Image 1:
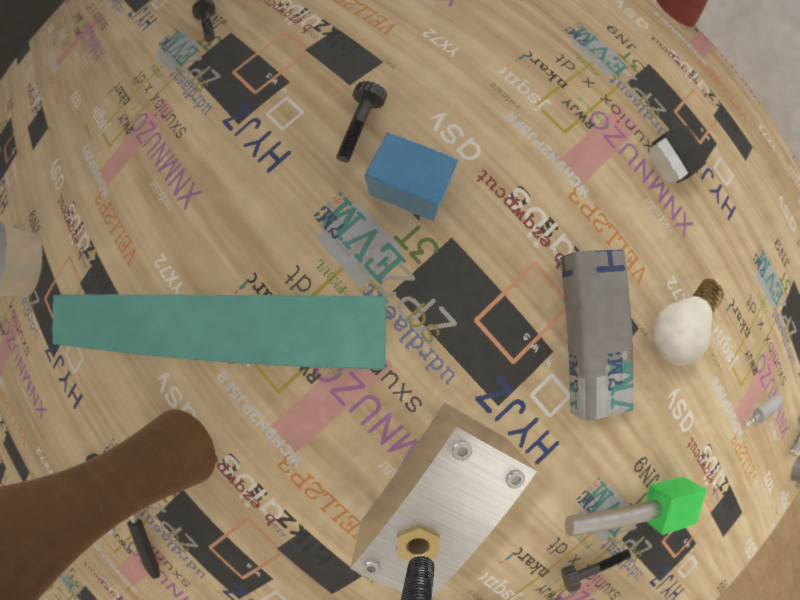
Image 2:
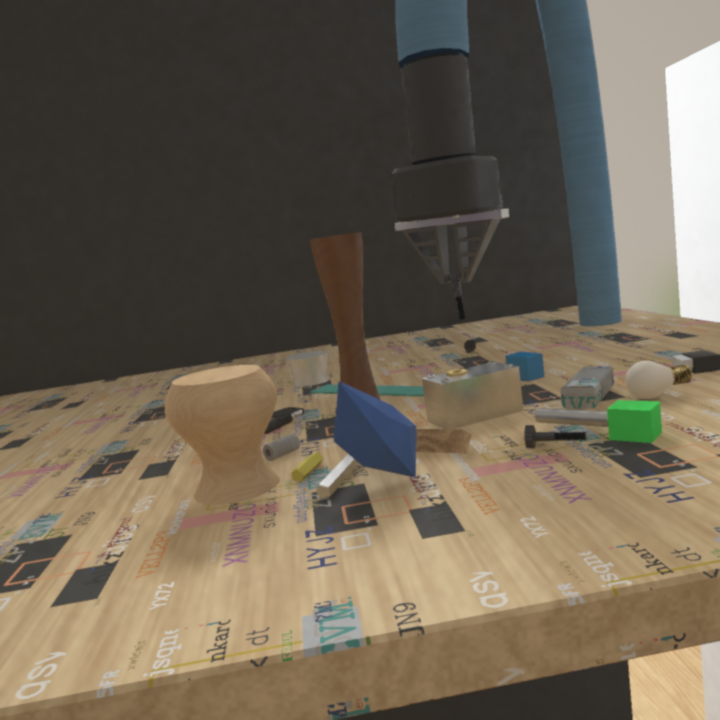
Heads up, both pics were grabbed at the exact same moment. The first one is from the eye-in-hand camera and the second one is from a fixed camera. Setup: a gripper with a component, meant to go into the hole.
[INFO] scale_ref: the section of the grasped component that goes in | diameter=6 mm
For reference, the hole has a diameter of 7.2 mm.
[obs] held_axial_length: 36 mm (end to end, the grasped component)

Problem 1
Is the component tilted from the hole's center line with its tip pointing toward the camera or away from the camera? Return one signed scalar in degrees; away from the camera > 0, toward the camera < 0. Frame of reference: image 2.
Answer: -7.5

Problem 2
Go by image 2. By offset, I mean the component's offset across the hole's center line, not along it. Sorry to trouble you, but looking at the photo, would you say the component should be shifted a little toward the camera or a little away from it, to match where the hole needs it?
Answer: toward

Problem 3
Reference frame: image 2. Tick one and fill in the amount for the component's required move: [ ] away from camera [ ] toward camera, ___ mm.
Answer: Toward camera, 18.1 mm

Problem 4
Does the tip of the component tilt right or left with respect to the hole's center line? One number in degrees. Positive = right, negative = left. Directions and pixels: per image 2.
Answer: 3.5

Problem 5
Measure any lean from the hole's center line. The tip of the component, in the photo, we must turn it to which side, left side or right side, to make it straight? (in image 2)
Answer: left
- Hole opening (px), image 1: (418, 547)
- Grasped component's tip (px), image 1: (421, 565)
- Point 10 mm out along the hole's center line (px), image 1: (419, 565)
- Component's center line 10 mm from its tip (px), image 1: (417, 590)
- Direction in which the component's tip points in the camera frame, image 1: [0.12, 0.12, 0.99]
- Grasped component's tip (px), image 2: (462, 320)
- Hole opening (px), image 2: (456, 371)
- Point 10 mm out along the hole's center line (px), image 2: (454, 358)
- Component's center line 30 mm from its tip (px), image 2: (455, 281)
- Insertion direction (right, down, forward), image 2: [0.14, 0.98, 0.17]
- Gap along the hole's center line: 35.6 mm
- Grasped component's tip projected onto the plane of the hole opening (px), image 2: (468, 365)
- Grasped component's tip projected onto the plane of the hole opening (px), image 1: (416, 496)
